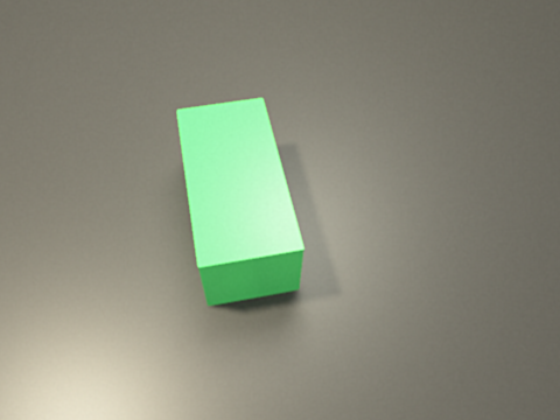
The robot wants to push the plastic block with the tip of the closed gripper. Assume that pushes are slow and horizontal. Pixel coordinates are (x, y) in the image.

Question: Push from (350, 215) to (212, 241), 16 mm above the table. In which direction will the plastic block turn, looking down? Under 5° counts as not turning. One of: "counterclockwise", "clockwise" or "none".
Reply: clockwise
